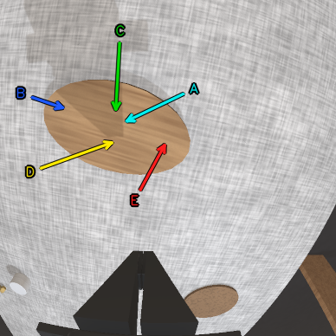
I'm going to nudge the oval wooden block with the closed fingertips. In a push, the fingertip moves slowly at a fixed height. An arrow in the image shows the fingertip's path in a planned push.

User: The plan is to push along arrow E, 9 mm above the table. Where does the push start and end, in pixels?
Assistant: From (140, 189) to (164, 145)

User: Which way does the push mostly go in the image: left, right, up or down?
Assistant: up

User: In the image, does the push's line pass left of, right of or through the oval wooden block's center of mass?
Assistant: Right of it

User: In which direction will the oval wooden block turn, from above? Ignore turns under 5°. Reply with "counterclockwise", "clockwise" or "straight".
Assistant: counterclockwise
